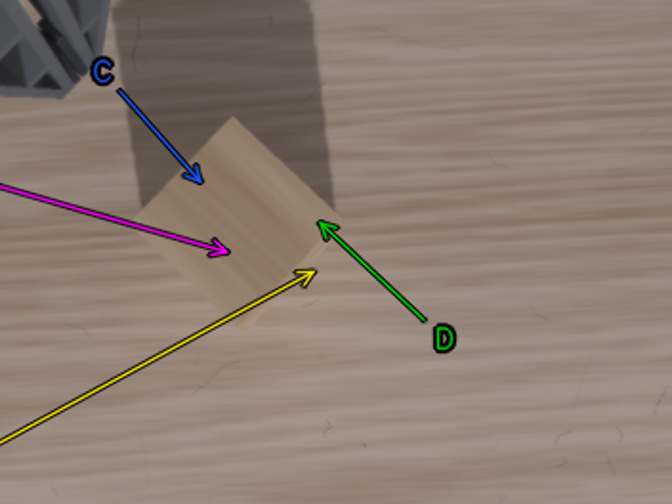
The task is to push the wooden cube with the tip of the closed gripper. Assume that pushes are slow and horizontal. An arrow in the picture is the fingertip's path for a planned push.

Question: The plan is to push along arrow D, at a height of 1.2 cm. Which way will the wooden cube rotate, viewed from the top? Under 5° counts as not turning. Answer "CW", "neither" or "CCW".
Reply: CCW
